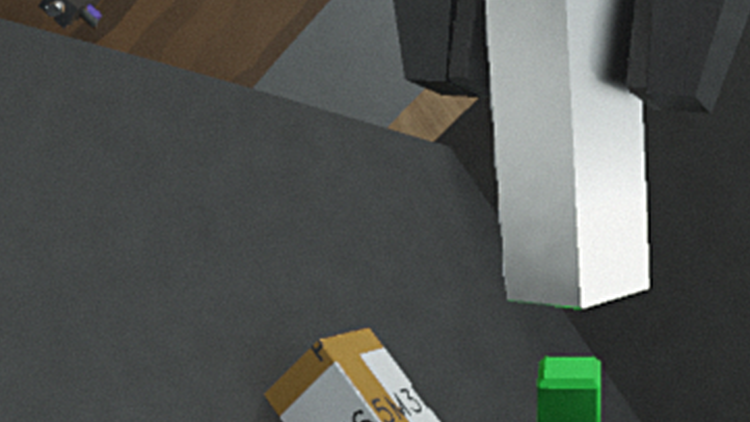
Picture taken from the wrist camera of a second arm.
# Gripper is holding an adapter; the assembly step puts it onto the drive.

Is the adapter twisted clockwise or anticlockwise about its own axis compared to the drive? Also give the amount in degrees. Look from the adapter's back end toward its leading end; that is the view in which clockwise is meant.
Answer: 23° clockwise
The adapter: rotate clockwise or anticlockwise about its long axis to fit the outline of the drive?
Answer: anticlockwise
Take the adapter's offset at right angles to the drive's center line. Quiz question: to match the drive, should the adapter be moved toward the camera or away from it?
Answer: Away from it
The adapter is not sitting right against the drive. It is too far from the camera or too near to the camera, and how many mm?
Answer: Too near to the camera, by 1.5 mm.
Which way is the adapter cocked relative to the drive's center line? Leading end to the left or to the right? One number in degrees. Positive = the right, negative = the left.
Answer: 3
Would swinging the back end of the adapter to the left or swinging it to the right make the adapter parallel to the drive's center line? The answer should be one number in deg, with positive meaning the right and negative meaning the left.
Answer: 3
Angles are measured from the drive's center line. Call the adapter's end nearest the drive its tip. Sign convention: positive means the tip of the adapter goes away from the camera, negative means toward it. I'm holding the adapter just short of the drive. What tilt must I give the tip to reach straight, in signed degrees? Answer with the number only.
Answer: 3
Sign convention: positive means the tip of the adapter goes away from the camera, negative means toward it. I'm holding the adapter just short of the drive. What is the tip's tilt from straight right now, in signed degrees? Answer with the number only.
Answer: -3
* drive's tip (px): [569, 367]
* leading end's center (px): [573, 283]
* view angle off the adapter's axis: 71°
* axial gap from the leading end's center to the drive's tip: 9.9 mm
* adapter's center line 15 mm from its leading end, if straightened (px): [573, 131]
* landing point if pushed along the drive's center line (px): [574, 374]
